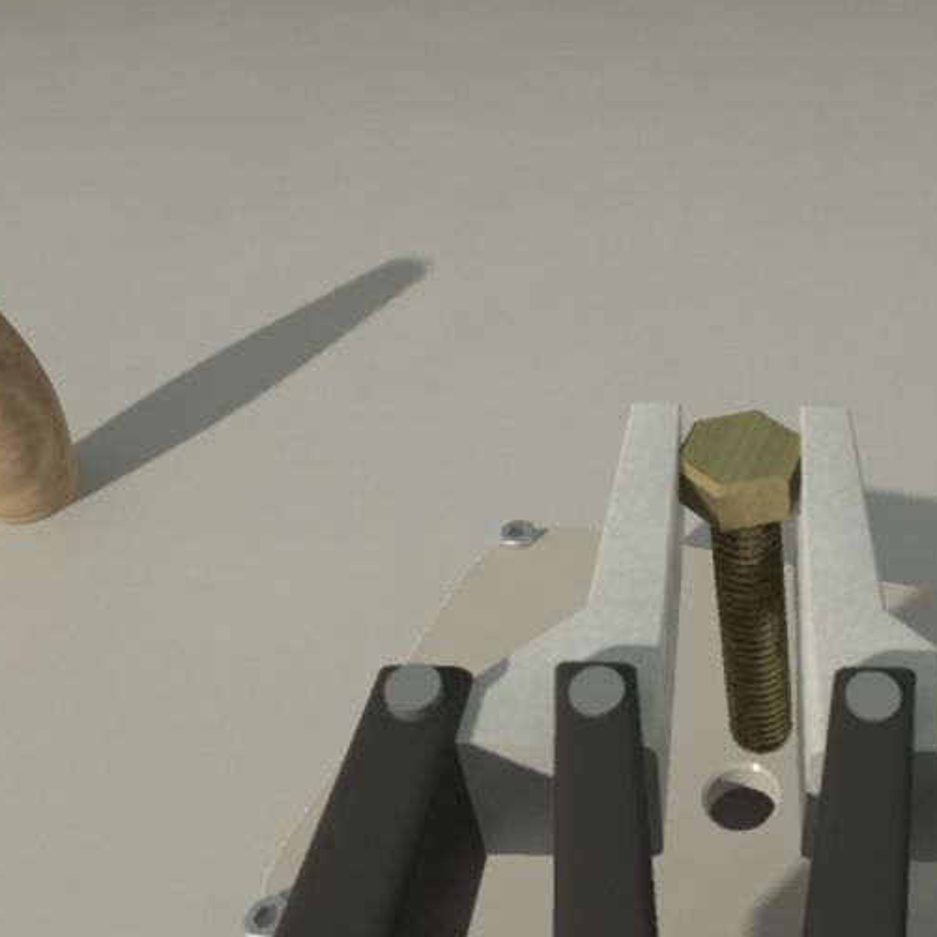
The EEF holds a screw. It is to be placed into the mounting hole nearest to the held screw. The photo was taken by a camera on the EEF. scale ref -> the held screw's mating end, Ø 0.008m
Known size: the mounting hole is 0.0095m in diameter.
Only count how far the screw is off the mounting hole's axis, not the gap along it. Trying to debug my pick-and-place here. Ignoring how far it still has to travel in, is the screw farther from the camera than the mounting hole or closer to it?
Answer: Closer
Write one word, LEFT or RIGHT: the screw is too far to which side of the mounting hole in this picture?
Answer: RIGHT
